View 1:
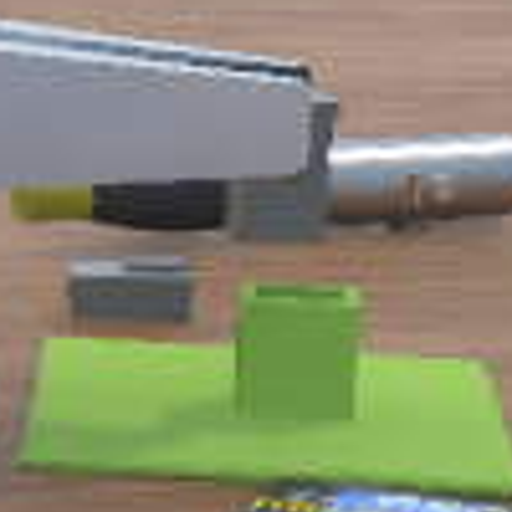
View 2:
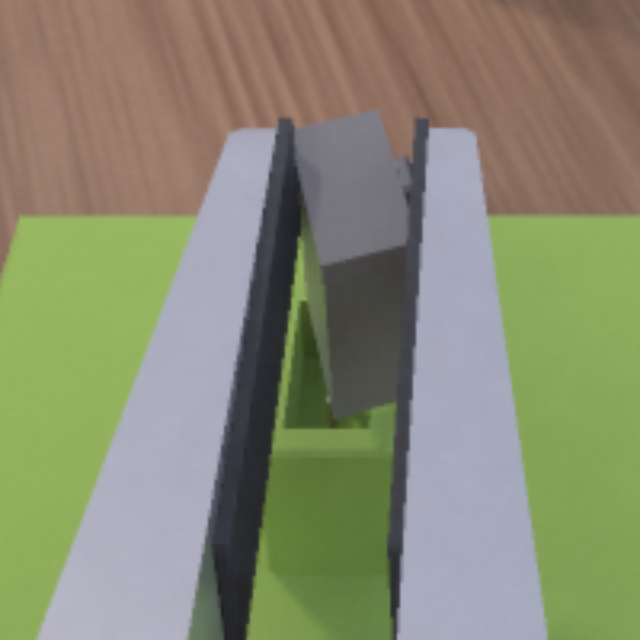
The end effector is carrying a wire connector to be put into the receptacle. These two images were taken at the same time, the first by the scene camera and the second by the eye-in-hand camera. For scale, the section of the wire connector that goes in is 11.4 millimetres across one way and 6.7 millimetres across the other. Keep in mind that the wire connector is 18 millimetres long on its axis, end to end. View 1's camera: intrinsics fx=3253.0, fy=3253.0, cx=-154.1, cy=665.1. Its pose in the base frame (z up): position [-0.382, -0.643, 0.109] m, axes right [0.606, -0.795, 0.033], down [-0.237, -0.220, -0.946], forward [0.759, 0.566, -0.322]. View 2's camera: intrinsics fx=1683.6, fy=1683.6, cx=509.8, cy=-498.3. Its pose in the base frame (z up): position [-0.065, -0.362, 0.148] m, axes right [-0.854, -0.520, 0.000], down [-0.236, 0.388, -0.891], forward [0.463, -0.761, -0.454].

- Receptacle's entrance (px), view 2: (333, 362)
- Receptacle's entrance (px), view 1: (300, 292)
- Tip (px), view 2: (360, 346)
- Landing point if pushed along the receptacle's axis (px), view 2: (364, 408)
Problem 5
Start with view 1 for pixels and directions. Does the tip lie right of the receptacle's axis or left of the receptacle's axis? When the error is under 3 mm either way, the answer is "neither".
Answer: Left
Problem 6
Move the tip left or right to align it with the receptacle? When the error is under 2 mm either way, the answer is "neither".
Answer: Right
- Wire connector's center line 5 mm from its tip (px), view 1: (276, 201)
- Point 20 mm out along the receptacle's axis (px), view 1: (312, 143)
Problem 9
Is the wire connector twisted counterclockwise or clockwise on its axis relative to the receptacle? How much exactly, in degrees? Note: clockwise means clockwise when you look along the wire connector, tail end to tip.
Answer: 17 deg counterclockwise
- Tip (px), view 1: (274, 238)
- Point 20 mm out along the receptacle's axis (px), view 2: (321, 195)
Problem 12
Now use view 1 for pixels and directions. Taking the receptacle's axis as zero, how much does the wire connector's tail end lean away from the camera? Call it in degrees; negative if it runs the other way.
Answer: 0
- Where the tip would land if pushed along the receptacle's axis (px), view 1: (269, 295)
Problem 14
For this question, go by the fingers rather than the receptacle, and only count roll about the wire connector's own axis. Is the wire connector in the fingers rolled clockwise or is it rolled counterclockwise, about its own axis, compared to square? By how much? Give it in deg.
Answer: 17 deg counterclockwise
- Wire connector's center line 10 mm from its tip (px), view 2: (355, 260)
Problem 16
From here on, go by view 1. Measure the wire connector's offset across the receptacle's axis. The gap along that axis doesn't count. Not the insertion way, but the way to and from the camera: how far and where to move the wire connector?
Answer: 3 mm farther from the camera
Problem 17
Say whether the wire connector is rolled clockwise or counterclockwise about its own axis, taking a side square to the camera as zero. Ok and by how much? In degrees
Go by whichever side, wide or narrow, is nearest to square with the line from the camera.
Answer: Unclear from this view: somewhere between 12 deg counterclockwise and 40 deg counterclockwise. A closer look or another angle would help.
